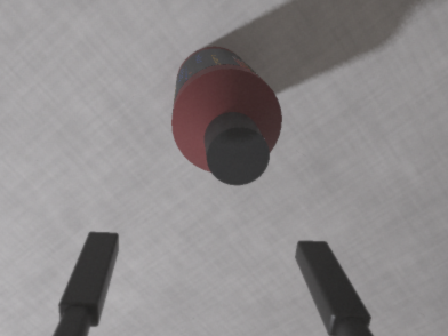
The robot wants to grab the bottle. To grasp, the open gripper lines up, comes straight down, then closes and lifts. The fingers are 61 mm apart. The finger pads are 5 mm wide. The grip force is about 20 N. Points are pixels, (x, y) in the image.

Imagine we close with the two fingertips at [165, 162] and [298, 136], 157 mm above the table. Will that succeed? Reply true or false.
true
